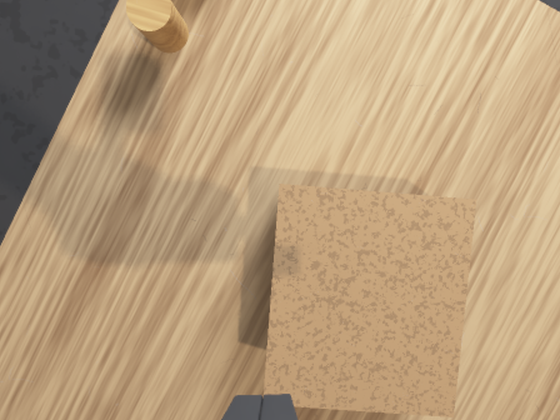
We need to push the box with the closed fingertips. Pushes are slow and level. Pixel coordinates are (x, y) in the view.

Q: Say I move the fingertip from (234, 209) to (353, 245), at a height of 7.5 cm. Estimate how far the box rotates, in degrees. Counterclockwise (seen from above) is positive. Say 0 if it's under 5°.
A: -19
